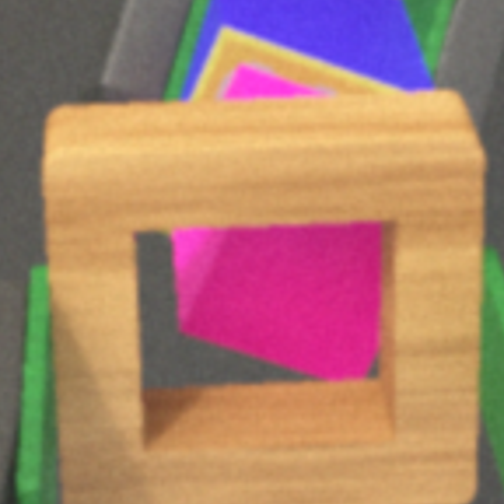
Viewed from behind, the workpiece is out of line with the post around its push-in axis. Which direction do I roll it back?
Clockwise

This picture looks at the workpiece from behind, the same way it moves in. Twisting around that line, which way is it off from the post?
Counterclockwise.

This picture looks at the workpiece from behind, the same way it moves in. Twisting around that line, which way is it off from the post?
Counterclockwise.

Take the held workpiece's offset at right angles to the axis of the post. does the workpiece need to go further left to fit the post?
no

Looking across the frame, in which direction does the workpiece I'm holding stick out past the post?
To the left.

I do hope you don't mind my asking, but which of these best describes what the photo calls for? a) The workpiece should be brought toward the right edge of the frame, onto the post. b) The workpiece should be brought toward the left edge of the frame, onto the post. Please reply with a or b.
a

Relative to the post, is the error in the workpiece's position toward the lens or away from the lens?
Toward the lens

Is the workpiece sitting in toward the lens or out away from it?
in

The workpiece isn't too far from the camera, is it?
No, it isn't.
